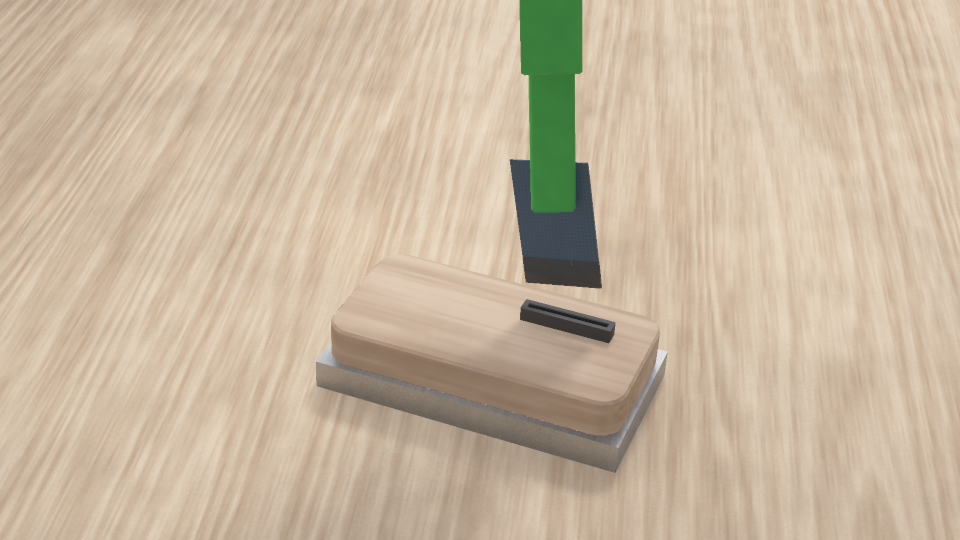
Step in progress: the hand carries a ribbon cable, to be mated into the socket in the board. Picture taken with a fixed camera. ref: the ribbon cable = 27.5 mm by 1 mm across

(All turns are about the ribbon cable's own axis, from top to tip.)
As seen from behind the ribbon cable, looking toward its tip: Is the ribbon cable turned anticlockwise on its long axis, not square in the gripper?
no

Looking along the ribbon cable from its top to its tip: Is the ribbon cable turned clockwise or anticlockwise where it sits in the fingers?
clockwise

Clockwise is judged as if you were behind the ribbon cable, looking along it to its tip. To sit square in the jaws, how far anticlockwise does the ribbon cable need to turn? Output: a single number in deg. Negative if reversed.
+22
